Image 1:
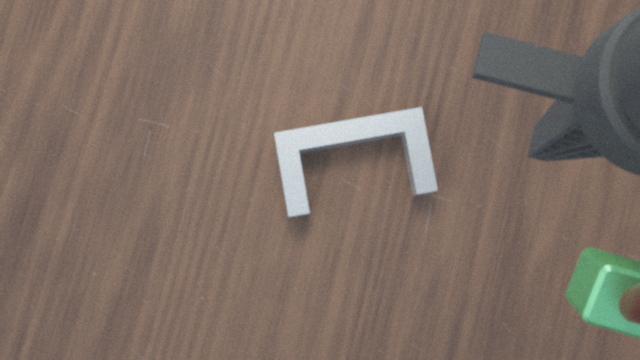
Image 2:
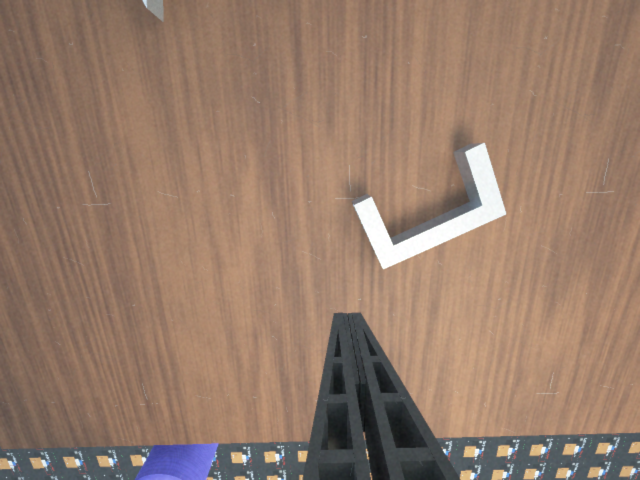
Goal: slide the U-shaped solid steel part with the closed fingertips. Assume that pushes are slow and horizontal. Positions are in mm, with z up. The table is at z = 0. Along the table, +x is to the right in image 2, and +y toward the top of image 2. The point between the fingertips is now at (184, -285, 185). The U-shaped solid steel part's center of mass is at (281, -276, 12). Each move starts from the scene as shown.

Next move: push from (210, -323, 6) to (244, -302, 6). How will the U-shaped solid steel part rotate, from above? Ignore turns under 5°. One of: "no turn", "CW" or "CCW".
no turn

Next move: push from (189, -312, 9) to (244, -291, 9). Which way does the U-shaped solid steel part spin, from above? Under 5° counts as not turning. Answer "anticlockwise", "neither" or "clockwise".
neither
